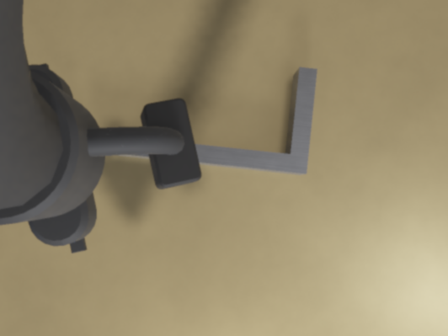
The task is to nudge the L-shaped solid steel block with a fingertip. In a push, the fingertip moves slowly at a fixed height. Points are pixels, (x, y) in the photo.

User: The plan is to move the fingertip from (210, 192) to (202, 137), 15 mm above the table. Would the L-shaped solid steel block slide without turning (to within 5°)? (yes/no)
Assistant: no

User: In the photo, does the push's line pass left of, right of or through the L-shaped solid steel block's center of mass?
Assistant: Left of it

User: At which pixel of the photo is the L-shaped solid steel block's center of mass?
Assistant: (233, 142)

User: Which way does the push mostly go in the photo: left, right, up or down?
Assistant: up
